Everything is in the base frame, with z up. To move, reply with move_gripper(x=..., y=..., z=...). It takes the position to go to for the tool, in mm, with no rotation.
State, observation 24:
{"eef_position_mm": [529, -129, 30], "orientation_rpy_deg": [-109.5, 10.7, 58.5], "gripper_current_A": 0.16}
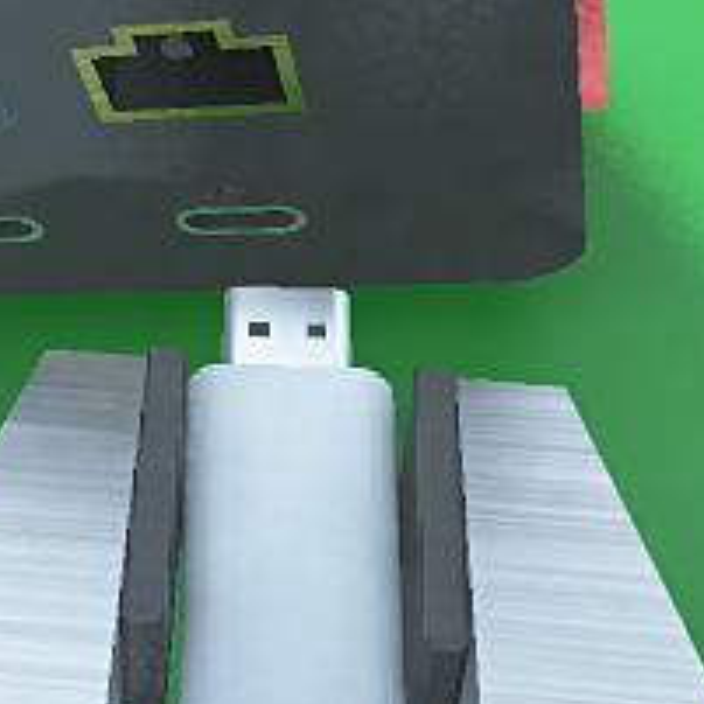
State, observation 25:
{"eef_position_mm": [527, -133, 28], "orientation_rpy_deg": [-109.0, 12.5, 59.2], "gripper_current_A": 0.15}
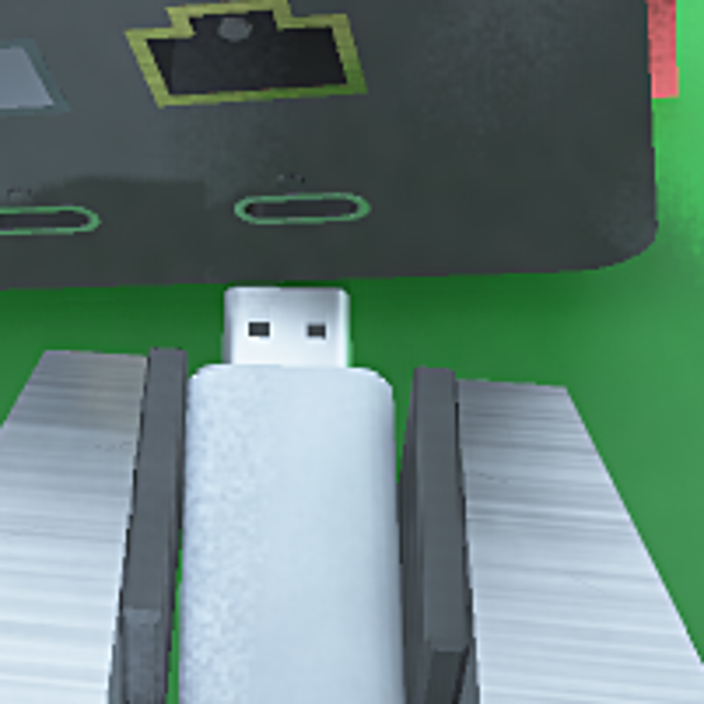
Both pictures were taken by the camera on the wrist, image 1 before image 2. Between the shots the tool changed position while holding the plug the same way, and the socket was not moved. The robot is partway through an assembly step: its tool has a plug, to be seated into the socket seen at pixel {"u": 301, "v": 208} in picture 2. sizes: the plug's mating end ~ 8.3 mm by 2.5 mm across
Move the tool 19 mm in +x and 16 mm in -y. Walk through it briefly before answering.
Now at [527, -133, 28]
Move by [19, -16, 0]
x: 527 + 19 = 546
y: -133 - 16 = -149
z: 28 + 0 = 28
Final answer: move_gripper(x=546, y=-149, z=28)

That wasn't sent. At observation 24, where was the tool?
[529, -129, 30]

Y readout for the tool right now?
-133 mm
